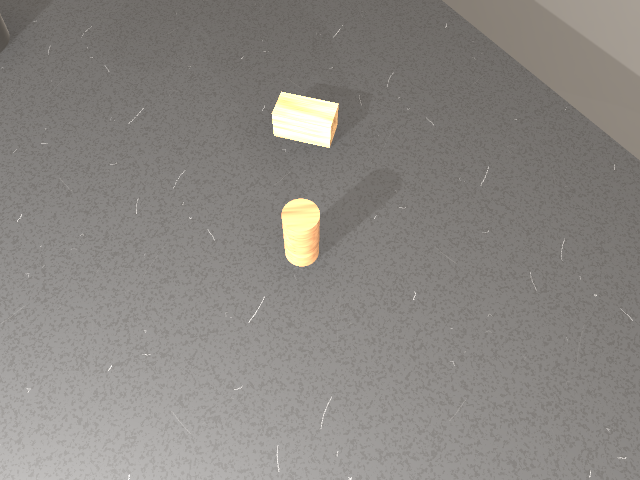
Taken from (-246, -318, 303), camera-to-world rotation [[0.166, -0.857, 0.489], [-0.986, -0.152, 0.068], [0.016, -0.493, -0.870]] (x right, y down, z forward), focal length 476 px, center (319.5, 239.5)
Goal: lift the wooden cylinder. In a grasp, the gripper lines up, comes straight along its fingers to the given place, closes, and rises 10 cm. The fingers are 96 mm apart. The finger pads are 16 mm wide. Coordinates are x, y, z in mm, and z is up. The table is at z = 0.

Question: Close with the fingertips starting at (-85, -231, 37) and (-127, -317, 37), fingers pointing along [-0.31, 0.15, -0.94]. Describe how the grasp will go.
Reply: It slips out as the fingers close.
